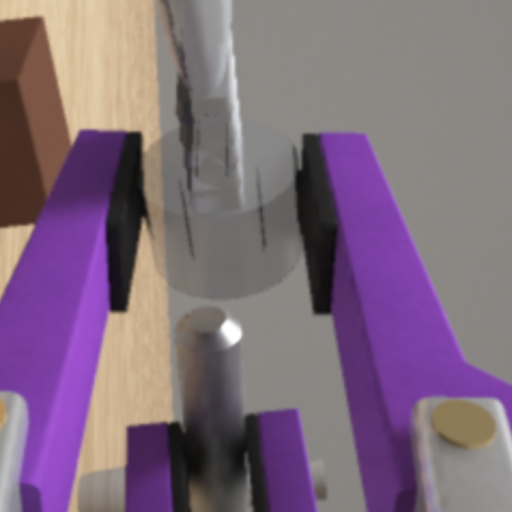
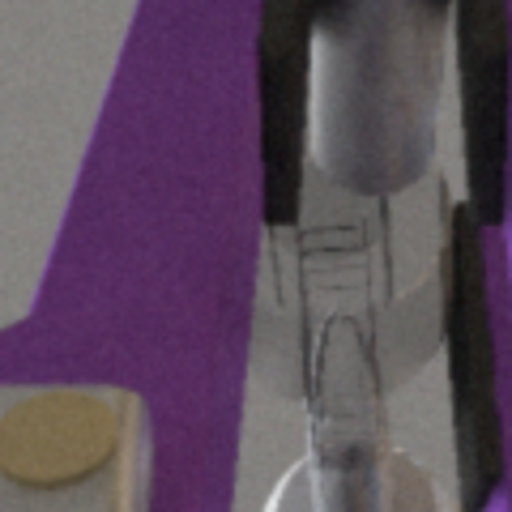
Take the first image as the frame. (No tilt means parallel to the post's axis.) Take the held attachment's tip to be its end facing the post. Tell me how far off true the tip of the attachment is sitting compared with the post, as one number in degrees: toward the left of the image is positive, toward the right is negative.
-4°

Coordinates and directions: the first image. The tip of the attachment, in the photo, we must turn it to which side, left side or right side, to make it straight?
left

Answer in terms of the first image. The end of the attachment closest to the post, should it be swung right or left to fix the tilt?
It should be swung left.

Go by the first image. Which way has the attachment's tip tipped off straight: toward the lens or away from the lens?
Away from the lens, by 5°.

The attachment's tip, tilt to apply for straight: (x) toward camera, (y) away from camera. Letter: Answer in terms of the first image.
x

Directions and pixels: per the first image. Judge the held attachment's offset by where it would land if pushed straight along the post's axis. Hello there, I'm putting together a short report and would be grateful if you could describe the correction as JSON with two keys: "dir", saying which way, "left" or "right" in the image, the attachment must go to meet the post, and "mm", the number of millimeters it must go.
{"dir": "left", "mm": 3}

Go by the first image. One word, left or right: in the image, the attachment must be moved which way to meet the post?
left

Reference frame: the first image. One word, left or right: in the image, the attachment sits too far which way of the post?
right

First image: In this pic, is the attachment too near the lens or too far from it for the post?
Too far

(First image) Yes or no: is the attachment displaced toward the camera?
No

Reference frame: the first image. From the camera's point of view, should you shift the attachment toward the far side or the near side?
The near side
